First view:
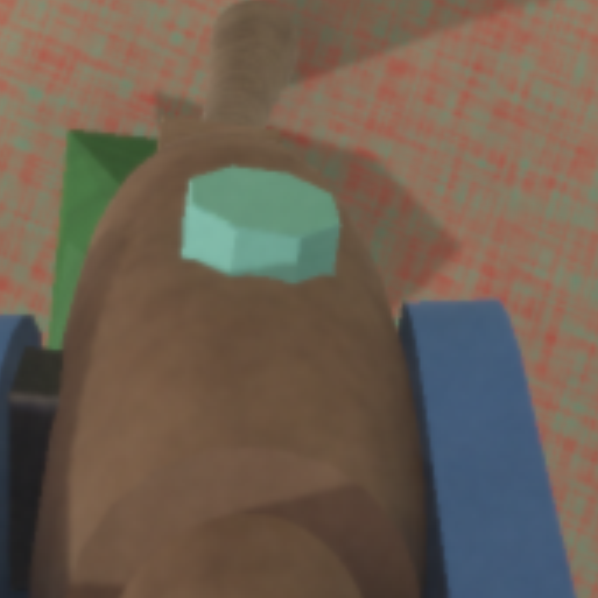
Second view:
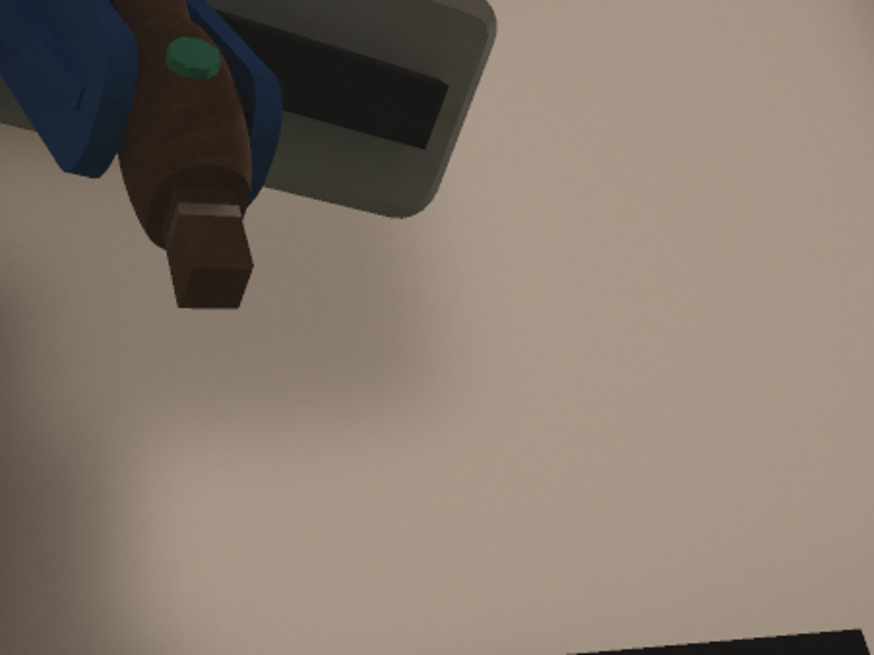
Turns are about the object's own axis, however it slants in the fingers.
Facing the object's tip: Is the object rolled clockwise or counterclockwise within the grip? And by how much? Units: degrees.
10° counterclockwise

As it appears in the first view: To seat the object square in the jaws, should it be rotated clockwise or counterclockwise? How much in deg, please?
10° counterclockwise

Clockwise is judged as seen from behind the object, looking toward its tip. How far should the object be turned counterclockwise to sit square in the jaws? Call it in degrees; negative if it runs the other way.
10
